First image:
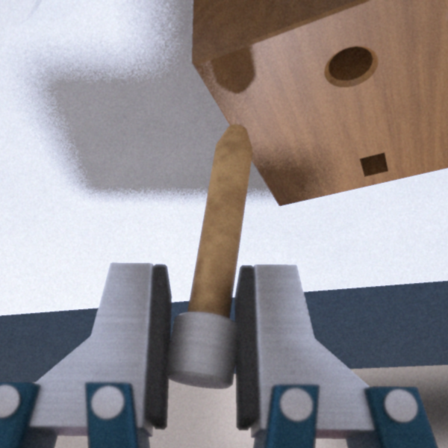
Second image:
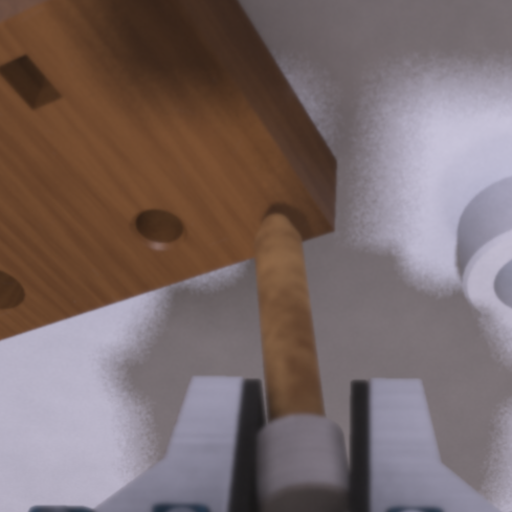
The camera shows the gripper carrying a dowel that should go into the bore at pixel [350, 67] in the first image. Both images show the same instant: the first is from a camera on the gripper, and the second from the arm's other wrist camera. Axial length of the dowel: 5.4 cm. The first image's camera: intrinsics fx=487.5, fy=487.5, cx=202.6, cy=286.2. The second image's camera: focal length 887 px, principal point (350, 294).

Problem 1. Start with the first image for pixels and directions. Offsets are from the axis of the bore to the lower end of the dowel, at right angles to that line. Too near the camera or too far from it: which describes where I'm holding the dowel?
Too far from it.
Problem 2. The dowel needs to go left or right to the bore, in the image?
Right
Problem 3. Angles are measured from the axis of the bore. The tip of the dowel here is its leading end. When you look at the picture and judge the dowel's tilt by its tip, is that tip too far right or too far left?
The tip is too far right.
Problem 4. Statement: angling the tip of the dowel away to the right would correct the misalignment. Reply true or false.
false
